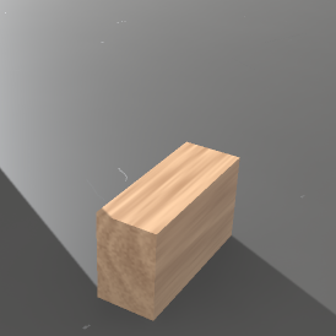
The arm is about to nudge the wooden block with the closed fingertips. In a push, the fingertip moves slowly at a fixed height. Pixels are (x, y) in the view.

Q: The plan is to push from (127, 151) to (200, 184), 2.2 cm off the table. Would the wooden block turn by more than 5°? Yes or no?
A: Yes
